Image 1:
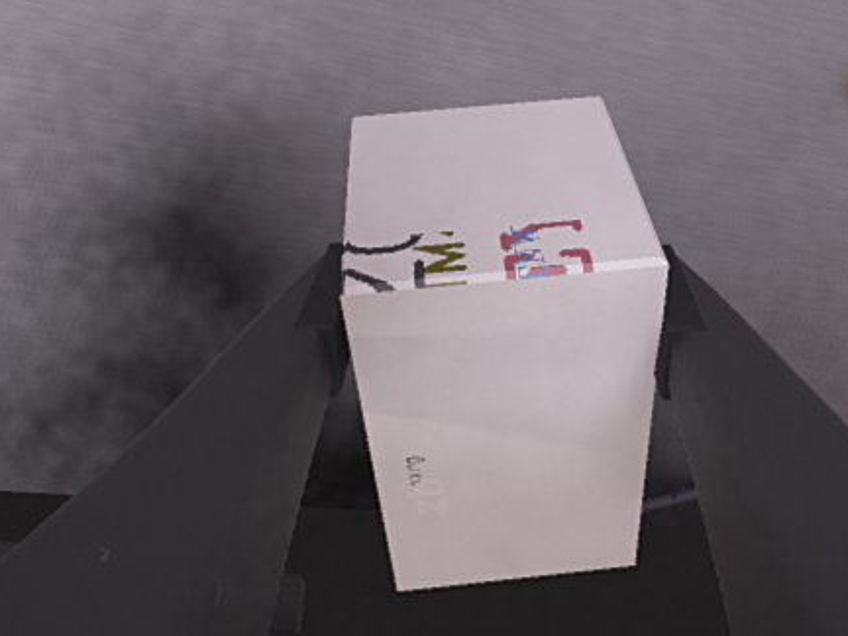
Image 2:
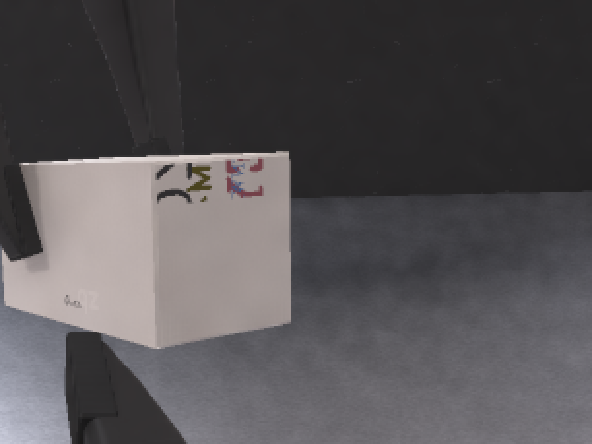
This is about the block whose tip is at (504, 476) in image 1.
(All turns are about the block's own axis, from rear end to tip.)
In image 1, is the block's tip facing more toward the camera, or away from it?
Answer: Away
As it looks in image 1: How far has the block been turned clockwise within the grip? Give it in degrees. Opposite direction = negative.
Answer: -6.1
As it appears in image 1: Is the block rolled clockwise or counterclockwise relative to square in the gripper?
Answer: Counterclockwise
